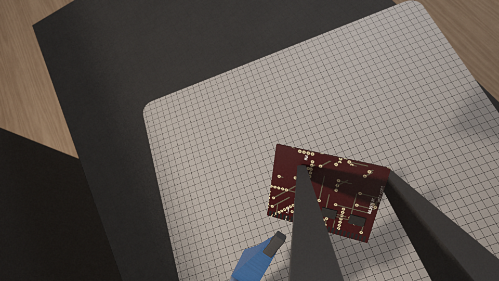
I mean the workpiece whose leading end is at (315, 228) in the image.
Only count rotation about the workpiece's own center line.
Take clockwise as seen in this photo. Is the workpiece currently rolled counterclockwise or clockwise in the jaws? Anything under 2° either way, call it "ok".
Clockwise
